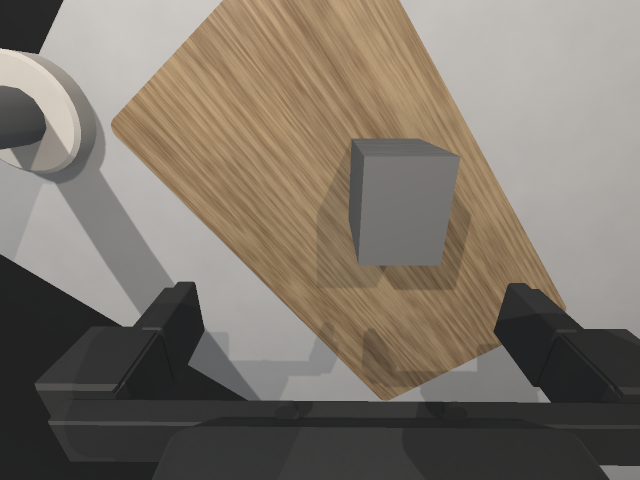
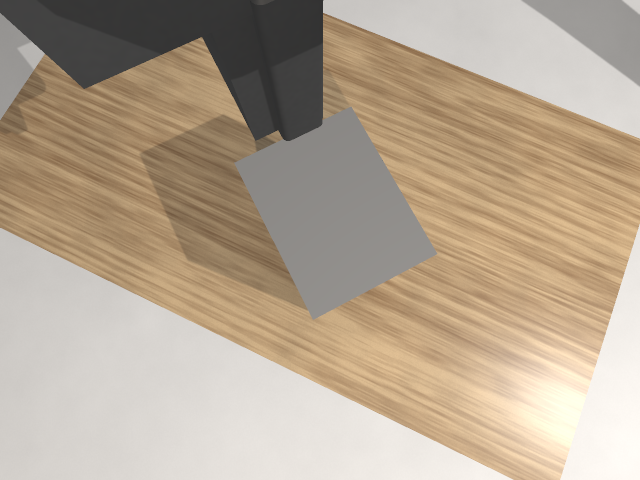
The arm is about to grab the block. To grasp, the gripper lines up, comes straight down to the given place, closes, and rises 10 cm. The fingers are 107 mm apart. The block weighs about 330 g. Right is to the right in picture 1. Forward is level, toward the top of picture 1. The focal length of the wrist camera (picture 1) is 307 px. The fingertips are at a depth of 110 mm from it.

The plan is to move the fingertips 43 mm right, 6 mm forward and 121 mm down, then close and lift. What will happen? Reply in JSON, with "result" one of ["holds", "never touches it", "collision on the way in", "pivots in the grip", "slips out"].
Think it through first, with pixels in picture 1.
Open fingertips: (320, 193) and (472, 194)
Their height above the table: 61 mm
Way in: clear.
The fingers overlap it by 26 mm from their tips.
Width at the pads: 55 mm
Once gripped, the pads press on it head-on.
Weight: about 330 g
Center of mass: (391, 195), 6 mm horizontally from the middle of where it's gripped
The pads can hold that.
Answer: {"result": "holds"}

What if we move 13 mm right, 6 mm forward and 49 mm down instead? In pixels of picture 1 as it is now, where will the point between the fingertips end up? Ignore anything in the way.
(367, 236)

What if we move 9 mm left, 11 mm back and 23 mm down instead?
(323, 296)

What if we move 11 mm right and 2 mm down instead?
(380, 303)

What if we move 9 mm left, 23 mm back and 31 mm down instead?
(323, 306)
